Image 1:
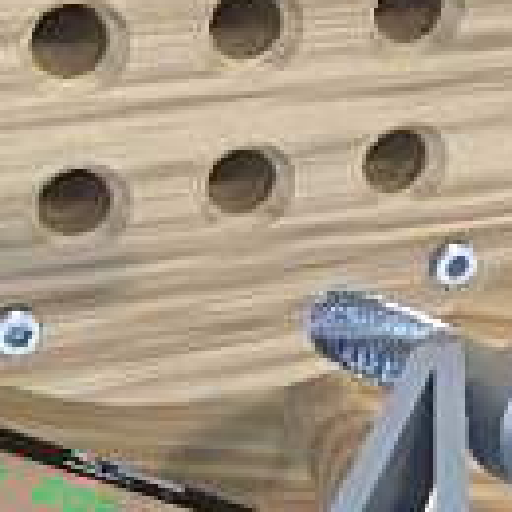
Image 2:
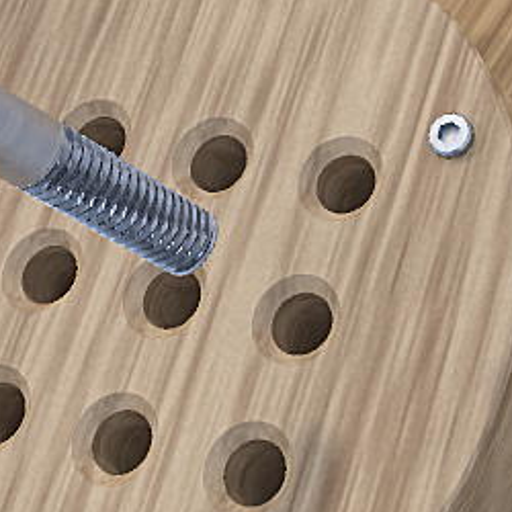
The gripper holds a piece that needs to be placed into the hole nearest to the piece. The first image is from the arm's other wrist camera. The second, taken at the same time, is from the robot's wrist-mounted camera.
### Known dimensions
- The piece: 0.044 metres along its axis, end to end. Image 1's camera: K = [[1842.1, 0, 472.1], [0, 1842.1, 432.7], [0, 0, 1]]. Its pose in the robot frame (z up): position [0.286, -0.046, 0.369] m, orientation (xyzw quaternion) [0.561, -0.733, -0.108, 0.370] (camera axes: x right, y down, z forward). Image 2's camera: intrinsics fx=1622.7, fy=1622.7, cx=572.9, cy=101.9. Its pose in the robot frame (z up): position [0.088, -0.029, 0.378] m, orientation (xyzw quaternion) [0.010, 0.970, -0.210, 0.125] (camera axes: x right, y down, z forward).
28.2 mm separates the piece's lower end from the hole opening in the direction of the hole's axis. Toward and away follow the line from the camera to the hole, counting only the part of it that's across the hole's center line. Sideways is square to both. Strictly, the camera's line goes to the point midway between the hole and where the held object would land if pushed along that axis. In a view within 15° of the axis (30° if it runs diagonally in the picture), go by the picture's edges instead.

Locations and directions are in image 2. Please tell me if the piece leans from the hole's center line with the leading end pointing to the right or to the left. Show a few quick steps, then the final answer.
Leading end at (193, 244)
20 mm back along its center line: (52, 162)
If it were straight, that would be at (100, 177)
The difference has a component of 59.1 px to the left
At about 9.12 px/mm, that's 59.1 / 9.12 = 6.5 mm
Its tail end leans asin(6.5 / 20) = 19° that way, so its leading end points to the right
Answer: Right

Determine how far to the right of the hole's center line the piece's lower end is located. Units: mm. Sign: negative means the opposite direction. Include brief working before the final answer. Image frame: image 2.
Leading end at (193, 244), hole at (296, 319)
Gap along the axis ≈ 28.2 mm
Pushed straight in, it lands at (295, 318)
Its miss has a component of 0.1 px to the left
Scale that way ≈ 7.51 px/mm
Offset = 0.1 / 7.51 = 0.0 mm
Answer: 0.0

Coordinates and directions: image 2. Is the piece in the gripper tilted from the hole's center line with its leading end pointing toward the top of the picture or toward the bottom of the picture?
Down
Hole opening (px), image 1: (246, 189)
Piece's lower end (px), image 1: (341, 323)
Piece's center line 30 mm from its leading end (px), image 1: (485, 390)
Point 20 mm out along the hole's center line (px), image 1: (310, 281)
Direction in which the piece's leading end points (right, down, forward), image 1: [-0.48, -0.25, 0.84]
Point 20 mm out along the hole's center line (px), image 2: (225, 269)
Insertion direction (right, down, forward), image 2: [0.25, 0.40, 0.88]
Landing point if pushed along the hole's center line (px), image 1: (247, 189)
